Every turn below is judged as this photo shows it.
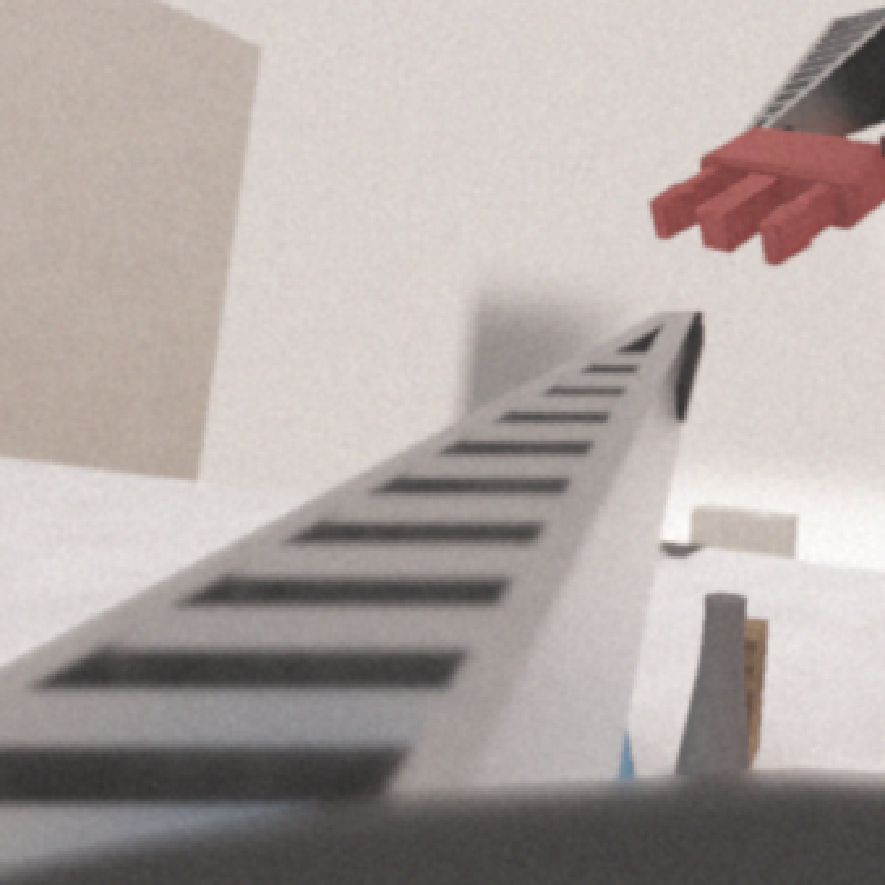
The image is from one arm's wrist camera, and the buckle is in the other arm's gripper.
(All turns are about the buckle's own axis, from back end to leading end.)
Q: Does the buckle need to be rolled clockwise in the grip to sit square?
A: no

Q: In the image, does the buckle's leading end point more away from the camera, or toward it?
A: toward

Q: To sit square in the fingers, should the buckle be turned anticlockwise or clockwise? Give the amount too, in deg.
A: 14° anticlockwise
